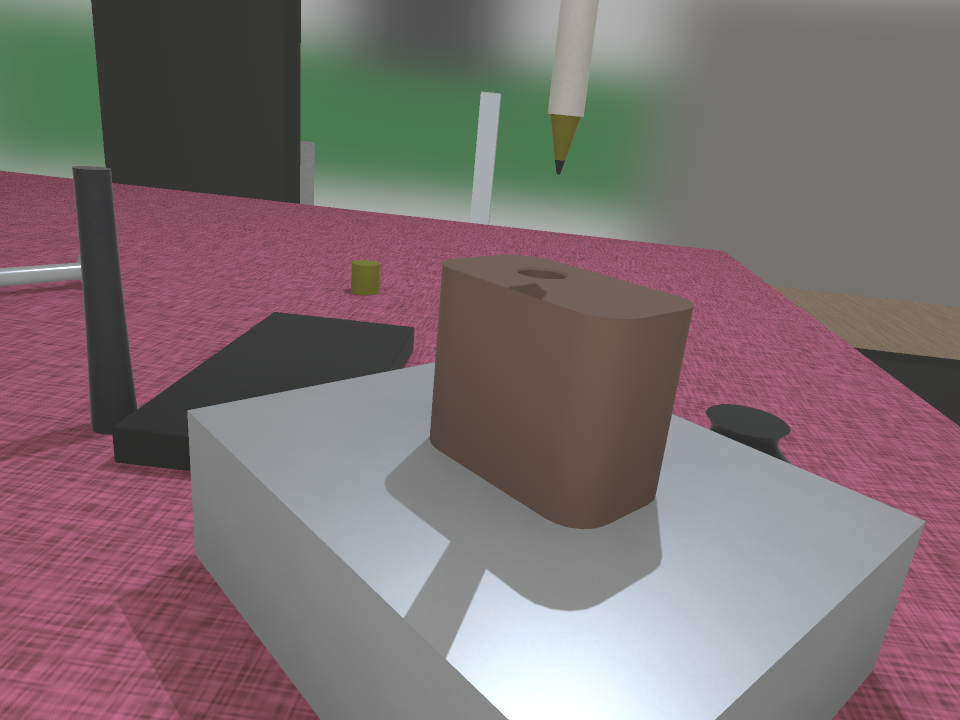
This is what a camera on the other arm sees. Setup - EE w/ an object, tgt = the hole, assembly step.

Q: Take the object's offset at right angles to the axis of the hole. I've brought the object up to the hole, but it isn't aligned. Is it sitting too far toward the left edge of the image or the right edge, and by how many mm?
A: The right edge, 0.9 mm
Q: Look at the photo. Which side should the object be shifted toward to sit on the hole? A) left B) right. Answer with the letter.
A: A
